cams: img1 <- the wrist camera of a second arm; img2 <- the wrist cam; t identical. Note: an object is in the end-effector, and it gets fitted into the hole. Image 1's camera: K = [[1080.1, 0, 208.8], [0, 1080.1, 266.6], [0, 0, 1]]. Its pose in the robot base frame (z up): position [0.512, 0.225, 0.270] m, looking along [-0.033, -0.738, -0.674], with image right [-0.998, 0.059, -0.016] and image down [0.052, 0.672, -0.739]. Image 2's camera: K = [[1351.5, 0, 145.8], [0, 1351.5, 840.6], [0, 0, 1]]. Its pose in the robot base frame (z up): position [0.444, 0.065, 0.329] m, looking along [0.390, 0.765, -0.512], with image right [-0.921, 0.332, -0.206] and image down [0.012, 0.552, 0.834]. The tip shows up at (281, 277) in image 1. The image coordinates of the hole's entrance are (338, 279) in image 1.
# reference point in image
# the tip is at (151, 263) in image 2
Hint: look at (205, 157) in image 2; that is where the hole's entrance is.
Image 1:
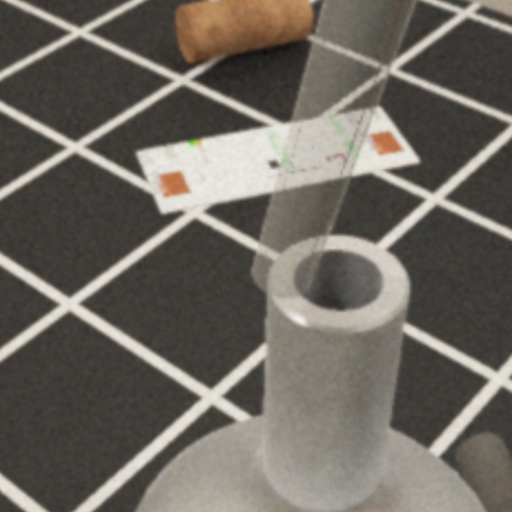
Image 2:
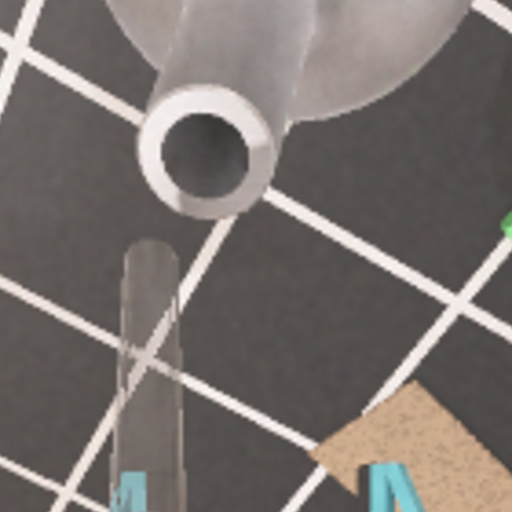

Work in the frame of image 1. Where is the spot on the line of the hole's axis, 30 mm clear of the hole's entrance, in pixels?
(360, 36)
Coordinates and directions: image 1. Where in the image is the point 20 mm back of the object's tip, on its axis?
(333, 114)
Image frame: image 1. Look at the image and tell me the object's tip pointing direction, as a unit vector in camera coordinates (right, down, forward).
[-0.18, 0.71, 0.68]
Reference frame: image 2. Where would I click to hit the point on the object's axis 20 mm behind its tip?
(149, 376)
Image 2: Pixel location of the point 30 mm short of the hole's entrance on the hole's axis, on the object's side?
(148, 332)
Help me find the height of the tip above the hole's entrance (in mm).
7.1
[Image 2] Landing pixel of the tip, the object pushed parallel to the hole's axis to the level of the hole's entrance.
(163, 225)
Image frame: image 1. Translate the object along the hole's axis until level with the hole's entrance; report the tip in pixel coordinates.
(279, 327)
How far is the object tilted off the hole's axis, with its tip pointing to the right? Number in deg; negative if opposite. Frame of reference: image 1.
-11
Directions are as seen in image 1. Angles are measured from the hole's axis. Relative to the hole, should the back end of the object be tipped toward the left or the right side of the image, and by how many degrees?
Toward the left side, 11 degrees
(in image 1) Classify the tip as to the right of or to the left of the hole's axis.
Left
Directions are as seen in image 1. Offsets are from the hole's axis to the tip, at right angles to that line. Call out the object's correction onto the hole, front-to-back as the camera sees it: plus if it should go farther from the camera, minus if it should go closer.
+7.9 mm
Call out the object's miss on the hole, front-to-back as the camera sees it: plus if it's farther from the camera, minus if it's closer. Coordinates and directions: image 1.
-7.9 mm
